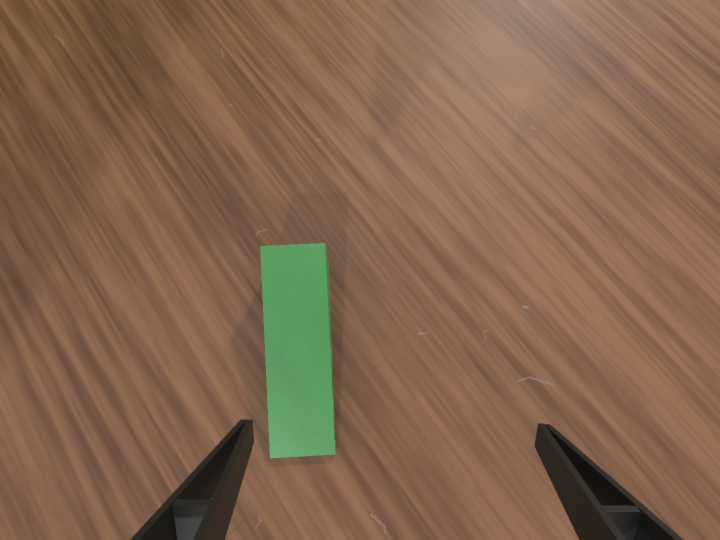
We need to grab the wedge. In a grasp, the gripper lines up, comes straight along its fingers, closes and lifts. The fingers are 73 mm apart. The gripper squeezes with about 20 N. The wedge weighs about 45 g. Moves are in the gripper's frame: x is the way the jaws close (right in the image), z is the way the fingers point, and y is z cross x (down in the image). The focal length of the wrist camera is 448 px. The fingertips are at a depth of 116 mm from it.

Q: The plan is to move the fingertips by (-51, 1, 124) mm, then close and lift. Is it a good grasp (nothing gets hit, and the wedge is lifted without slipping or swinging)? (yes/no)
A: yes

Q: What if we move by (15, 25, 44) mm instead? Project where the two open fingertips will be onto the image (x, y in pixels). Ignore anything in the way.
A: (325, 410) and (523, 413)

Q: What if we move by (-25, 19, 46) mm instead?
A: (217, 390) and (415, 393)

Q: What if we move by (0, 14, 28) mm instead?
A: (275, 410) and (498, 414)

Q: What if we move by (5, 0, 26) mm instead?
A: (288, 377) and (521, 381)

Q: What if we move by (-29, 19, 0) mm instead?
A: (149, 489) and (418, 493)

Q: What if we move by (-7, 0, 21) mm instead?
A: (244, 385) and (486, 389)

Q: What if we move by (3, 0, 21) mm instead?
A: (280, 385) and (521, 388)
